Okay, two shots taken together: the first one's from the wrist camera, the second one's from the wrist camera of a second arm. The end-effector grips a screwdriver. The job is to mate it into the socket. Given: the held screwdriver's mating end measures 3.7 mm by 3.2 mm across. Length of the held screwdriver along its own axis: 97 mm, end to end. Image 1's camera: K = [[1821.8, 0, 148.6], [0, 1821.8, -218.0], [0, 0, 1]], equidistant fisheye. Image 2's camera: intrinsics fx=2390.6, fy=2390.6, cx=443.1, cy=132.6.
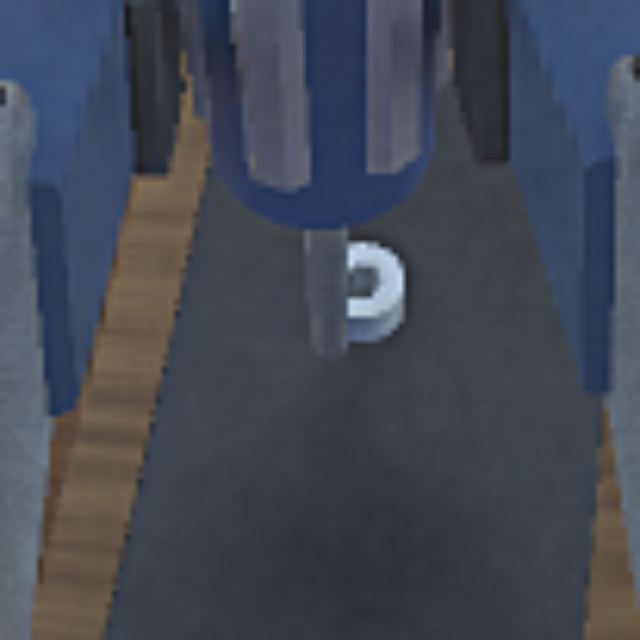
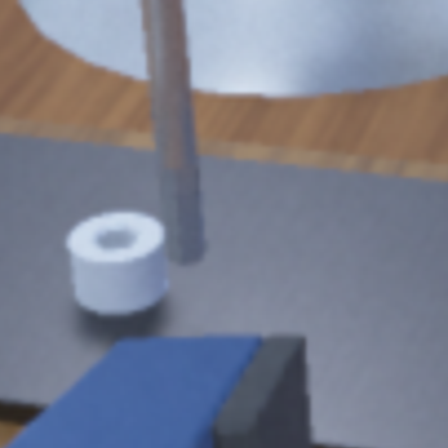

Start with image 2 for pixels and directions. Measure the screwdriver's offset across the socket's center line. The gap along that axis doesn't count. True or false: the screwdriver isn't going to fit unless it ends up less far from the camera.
False
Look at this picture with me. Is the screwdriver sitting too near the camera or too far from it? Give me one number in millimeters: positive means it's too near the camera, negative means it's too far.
+5 mm
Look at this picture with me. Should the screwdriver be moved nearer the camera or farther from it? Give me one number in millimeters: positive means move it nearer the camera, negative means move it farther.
-5 mm
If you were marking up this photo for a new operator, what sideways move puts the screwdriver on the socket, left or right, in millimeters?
Left, 6 mm
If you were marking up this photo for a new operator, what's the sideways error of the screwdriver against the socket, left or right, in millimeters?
Right, 6 mm
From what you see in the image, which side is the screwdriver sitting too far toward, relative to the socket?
The right
